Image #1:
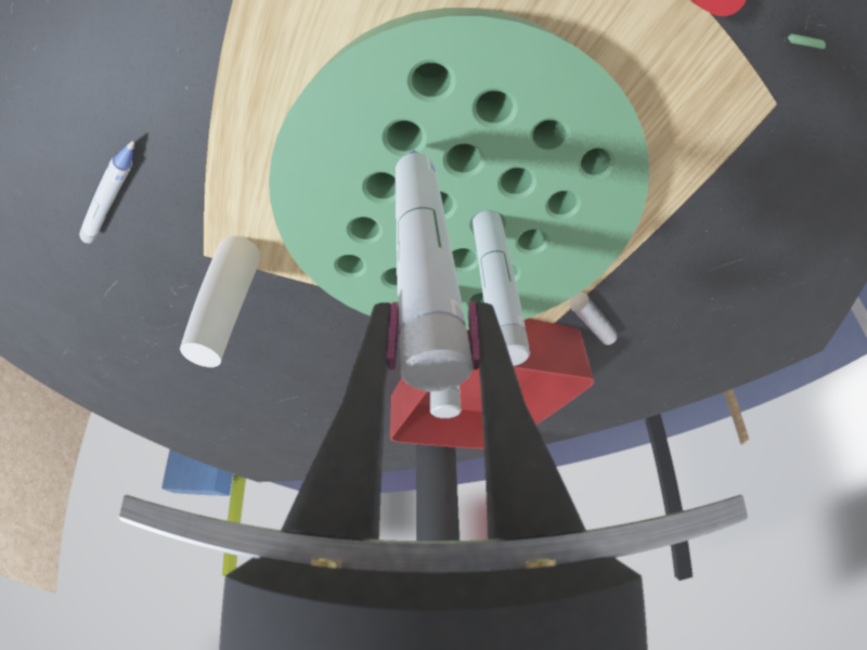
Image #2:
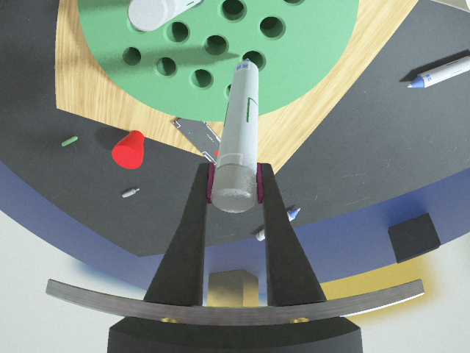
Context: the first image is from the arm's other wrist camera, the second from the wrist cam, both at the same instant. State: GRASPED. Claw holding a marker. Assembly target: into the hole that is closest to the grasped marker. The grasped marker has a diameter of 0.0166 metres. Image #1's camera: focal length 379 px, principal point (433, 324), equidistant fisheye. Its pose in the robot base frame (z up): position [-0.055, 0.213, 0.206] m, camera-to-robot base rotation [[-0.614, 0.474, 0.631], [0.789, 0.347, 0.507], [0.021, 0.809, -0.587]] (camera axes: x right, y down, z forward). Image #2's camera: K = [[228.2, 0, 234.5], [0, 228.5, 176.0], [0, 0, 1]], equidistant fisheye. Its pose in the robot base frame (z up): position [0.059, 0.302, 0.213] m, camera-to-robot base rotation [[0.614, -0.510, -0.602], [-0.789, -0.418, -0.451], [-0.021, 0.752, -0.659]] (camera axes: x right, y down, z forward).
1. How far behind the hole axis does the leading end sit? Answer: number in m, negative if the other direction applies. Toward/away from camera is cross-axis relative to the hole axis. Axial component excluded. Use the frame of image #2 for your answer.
-0.005
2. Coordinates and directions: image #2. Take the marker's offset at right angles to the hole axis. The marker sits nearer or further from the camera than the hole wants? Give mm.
Nearer, 5 mm.
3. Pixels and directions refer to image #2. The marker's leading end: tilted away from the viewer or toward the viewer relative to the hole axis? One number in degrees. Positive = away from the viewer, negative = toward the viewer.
-4
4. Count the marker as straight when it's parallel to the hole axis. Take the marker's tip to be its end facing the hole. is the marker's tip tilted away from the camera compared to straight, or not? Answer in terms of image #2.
no
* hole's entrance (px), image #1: (404, 137)
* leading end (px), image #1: (413, 151)
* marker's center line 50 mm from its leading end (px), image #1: (419, 204)
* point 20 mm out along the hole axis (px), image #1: (402, 157)
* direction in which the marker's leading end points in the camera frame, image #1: [-0.08, -0.76, 0.65]
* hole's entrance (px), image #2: (252, 61)
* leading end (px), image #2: (247, 59)
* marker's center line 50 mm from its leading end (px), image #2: (243, 93)
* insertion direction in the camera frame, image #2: [0.02, -0.75, 0.66]
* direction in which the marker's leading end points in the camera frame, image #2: [0.08, -0.80, 0.60]
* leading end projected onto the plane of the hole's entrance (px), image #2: (247, 56)
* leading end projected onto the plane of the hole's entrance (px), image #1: (413, 145)
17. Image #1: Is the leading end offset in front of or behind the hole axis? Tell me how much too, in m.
behind, 0.004 m
